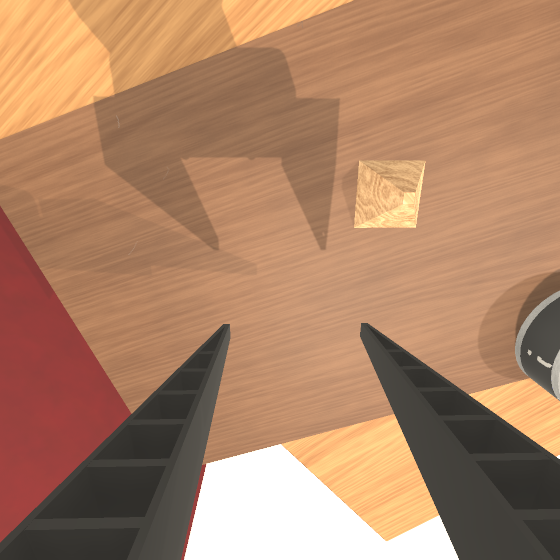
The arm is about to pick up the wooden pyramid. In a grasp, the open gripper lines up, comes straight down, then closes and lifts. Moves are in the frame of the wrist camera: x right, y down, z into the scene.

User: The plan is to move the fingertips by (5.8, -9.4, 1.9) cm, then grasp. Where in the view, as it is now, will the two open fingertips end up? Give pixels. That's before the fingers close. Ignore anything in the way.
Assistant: (342, 151) and (456, 151)

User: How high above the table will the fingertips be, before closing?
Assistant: 1.1 cm

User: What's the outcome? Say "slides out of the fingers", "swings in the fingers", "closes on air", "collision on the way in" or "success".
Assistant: closes on air

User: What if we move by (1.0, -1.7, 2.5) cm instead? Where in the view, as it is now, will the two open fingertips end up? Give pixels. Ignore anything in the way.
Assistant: (255, 293) and (366, 293)

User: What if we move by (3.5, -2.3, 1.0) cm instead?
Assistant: (301, 283) and (422, 282)
